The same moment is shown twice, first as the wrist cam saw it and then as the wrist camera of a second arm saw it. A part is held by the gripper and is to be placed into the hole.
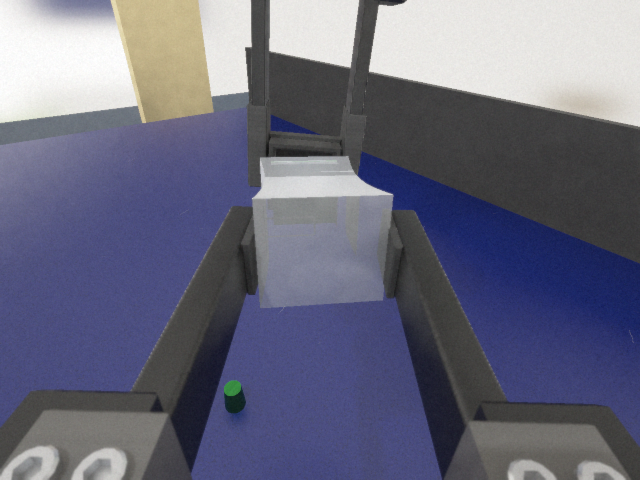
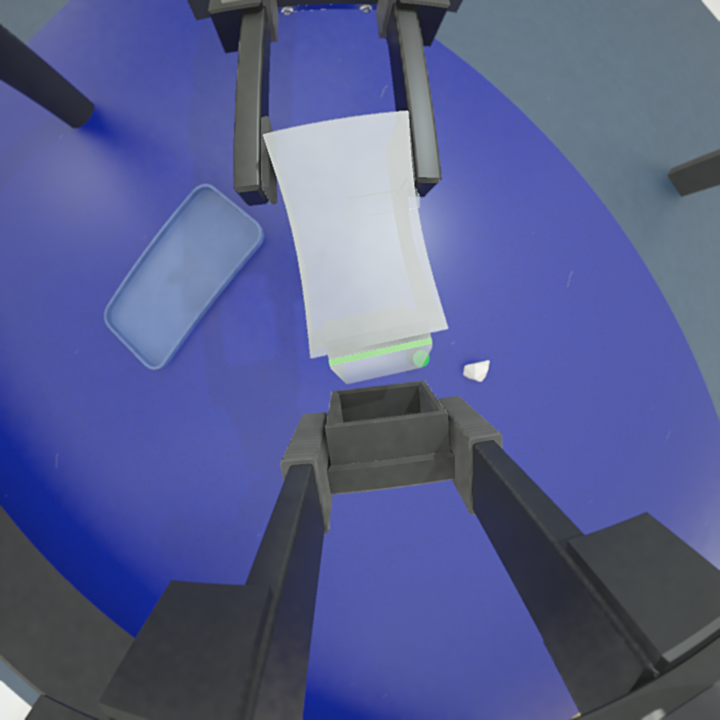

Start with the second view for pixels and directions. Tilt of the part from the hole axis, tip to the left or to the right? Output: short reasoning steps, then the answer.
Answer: Tip at [378, 364]
50 mm back along its center line: [349, 213]
If it were straight, that would be at [361, 213]
The difference has a component of 12.1 px to the left
At about 3.16 px/mm, that's 12.1 / 3.16 = 3.8 mm
Its back end leans asin(3.8 / 50) = 4° that way, so its tip points to the right
Answer: Right
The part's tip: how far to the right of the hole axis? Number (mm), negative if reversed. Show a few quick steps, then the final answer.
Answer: Tip at [378, 364], hole at [382, 400]
Gap along the axis ≈ 12.8 mm
Pushed straight in, it lands at [382, 400]
Its miss has a component of 0.0 px to the right
Scale that way ≈ 2.91 px/mm
Offset = 0.0 / 2.91 = 0.0 mm
Answer: 0.0
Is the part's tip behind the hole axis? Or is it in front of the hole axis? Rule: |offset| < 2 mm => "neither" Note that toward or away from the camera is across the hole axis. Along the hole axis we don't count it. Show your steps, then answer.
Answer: The second view: tip at [378, 364], hole at [382, 400]
The first view: tip at [302, 188], hole at [303, 180]
Let g be the gap along the axis, d the offset away from the second view's camera, and s the offset to the right in the second view
s ≈ 0.0 mm
In the second view it looks 12.1 mm out along the axis: 0.95 g + 0.33 d = 12.1
In the first view it looks 4.0 mm out along the axis: 0.32 g + 0.94 d - 0.1 s = 4.0
Solving: g = 12.8 mm, d = -0.1 mm
Answer: neither
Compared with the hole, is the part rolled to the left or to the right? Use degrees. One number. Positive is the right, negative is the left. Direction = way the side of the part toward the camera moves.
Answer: 4
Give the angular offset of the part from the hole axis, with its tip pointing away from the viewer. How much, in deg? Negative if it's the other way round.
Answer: 5
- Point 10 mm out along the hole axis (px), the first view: [302, 186]
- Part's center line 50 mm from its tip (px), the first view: [314, 224]
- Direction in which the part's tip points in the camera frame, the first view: [-0.13, -0.40, 0.91]
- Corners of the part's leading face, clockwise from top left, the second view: [341, 361], [404, 348], [421, 367], [346, 384]
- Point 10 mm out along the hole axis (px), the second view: [379, 372]
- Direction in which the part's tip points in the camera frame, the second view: [0.19, 0.93, 0.30]
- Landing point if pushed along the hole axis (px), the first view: [303, 180]
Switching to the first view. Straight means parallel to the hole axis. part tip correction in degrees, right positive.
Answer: 5
